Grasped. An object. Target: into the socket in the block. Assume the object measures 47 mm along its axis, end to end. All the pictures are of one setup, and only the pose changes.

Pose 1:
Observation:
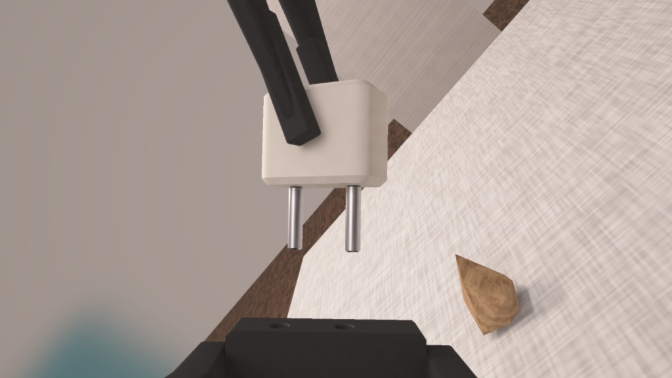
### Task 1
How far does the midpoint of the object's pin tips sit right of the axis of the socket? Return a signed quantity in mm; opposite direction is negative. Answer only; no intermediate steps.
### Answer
+3.0

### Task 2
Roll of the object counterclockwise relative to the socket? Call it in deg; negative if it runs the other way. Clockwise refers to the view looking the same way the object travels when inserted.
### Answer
-26

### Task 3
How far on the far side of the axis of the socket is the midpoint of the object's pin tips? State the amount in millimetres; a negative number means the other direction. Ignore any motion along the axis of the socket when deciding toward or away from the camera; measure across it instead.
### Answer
-1.5

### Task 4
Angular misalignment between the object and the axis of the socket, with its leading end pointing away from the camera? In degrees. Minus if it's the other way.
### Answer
-3
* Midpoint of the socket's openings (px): (311, 325)

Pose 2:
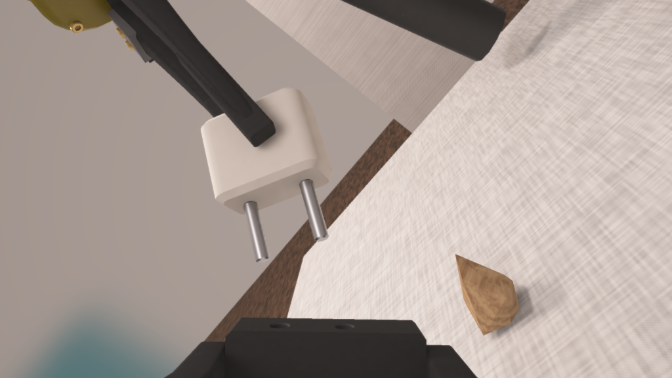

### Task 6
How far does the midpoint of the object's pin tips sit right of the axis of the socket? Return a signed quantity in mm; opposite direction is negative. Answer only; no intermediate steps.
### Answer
-5.9

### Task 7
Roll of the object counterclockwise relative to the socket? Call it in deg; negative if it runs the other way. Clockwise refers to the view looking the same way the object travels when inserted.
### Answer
-14

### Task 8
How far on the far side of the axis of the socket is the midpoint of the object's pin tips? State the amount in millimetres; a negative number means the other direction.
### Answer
-0.4

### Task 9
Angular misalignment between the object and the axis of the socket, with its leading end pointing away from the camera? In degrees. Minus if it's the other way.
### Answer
-21
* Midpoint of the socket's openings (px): (311, 325)

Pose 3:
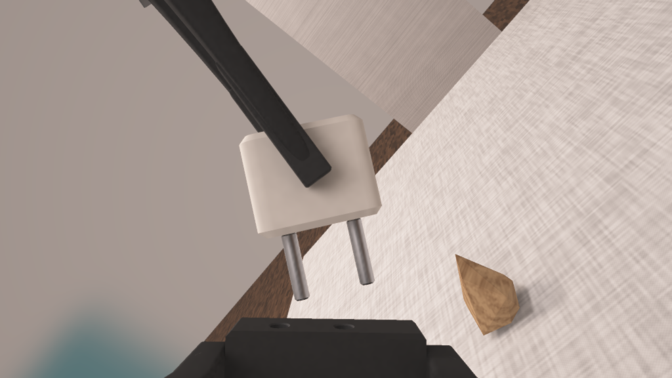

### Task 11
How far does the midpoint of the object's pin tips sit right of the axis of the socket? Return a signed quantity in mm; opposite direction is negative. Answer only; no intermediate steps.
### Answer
+6.8

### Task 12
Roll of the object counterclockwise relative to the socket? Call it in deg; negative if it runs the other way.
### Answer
+5

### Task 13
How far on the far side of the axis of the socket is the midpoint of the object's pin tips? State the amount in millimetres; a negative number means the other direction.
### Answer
-5.7

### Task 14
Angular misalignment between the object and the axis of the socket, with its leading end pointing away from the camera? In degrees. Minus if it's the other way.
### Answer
-2
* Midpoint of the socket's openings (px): (311, 325)

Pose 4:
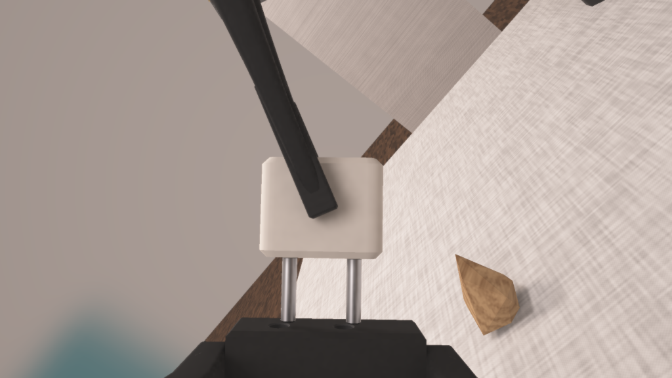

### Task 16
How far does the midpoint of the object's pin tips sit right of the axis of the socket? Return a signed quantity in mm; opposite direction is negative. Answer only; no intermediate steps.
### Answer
+2.7

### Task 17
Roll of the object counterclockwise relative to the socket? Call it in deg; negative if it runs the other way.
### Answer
-3

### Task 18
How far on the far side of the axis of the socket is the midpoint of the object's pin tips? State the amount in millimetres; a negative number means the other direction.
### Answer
-2.0

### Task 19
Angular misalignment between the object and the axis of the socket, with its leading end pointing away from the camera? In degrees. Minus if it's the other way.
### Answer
-4
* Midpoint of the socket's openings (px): (311, 325)

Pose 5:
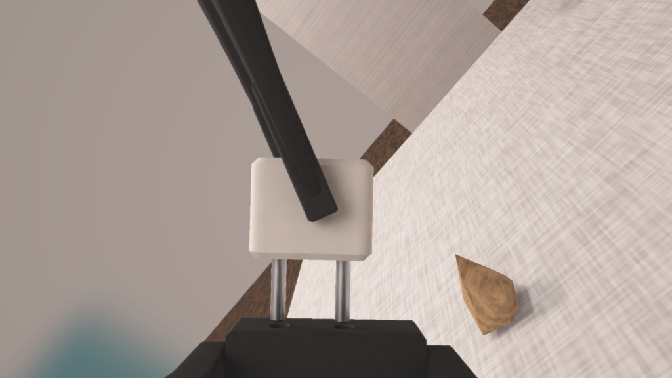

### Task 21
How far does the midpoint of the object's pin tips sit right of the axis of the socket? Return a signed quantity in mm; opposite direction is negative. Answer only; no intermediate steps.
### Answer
-0.5

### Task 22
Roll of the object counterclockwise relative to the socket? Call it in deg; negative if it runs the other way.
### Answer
0

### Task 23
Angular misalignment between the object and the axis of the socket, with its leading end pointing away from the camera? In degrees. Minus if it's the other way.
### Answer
0
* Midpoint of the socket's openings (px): (311, 325)

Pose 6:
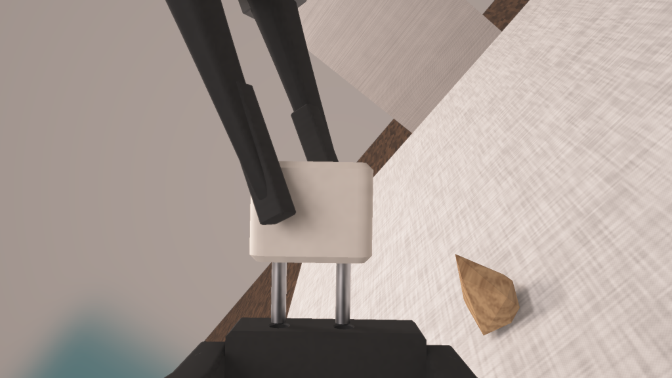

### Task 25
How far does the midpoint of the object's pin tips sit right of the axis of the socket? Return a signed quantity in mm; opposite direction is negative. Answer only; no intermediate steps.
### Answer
-0.3

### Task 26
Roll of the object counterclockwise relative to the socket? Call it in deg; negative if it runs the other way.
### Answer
0

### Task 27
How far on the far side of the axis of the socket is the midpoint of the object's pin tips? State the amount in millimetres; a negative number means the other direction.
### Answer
+0.4

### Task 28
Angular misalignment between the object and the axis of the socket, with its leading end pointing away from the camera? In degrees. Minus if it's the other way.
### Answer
0
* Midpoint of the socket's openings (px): (311, 325)
